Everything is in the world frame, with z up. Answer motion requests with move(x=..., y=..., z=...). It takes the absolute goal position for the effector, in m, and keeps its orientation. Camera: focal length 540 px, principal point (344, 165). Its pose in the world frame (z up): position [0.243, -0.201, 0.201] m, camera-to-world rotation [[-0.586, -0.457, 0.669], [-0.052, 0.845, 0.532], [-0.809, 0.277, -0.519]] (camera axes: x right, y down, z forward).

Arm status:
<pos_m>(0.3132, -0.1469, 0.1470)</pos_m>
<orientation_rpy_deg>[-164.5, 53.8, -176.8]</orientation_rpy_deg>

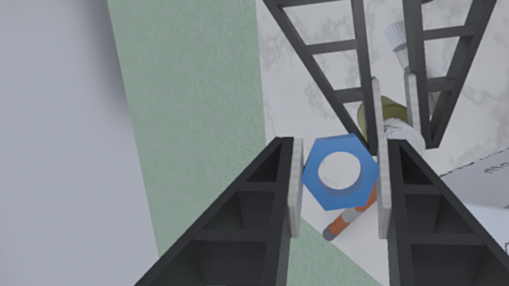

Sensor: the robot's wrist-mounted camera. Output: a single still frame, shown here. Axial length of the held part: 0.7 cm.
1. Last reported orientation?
[-164.5, 53.8, -176.8]
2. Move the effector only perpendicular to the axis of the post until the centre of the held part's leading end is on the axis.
move(x=0.3066, y=-0.1508, z=0.1355)
